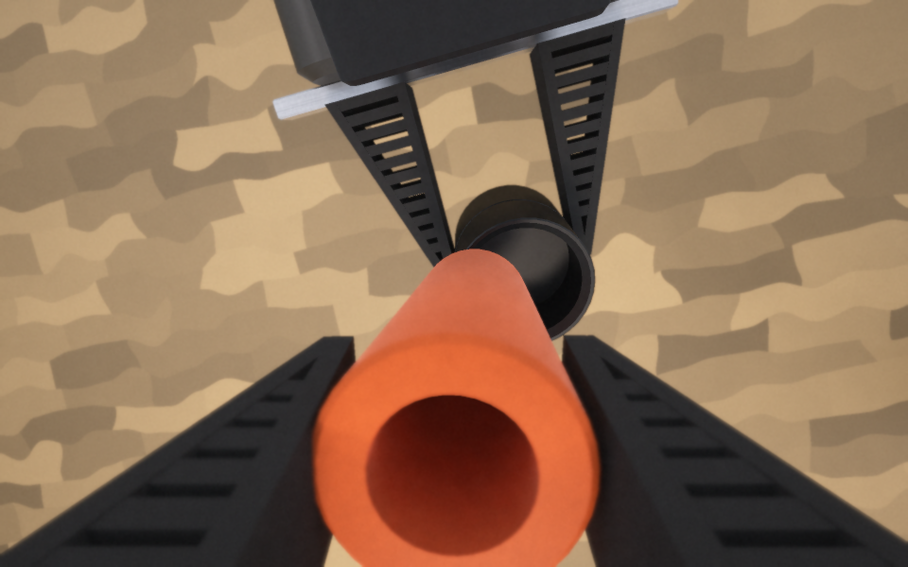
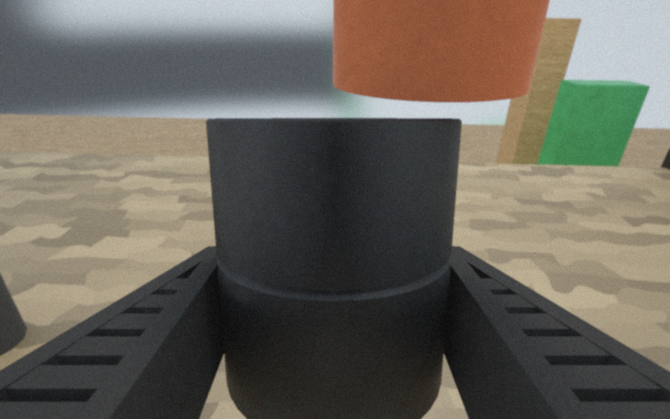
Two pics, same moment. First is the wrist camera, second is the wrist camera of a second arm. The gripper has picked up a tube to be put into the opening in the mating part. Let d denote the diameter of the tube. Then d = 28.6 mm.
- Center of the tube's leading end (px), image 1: (474, 301)
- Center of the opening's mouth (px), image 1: (524, 286)
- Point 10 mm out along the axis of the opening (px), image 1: (529, 301)
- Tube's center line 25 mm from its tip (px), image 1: (471, 324)
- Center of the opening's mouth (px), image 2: (333, 118)
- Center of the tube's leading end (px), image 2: (426, 84)
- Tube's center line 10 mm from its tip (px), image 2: (434, 10)
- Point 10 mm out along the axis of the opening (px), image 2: (333, 51)
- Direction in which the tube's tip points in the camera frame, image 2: [0.00, 0.89, 0.46]
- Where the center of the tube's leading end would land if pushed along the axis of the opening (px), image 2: (424, 118)
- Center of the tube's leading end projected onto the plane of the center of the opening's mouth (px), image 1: (473, 294)
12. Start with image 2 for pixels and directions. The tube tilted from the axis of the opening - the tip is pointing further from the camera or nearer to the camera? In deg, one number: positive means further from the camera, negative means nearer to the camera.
14
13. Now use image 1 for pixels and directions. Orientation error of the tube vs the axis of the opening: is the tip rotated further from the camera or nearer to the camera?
Further
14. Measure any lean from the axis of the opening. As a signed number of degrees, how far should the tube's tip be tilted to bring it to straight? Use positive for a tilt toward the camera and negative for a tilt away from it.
+14°
